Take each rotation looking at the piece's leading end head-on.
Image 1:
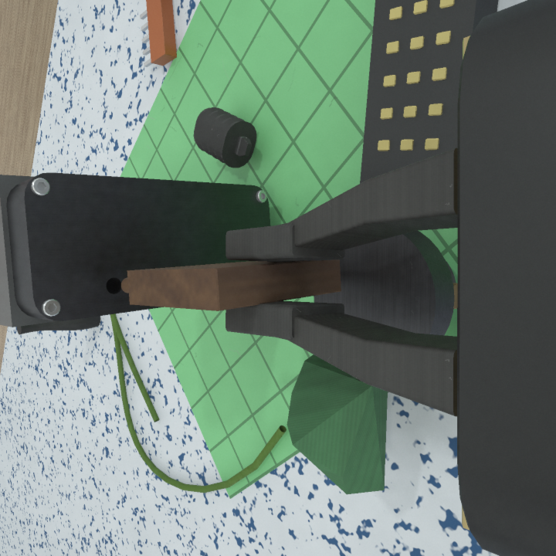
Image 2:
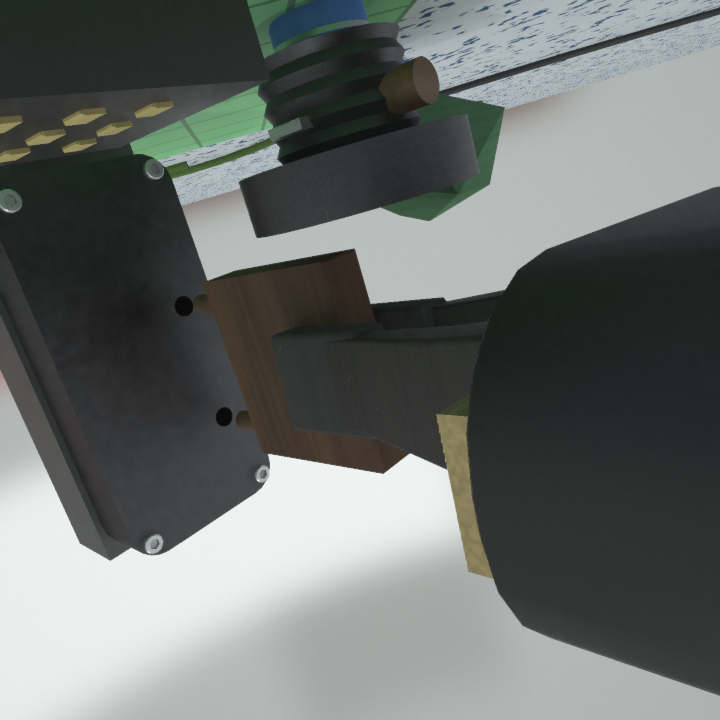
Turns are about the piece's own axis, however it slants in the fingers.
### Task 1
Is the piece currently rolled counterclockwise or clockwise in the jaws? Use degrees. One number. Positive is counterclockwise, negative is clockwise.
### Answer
-5

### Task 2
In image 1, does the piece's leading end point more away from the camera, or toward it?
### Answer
Away
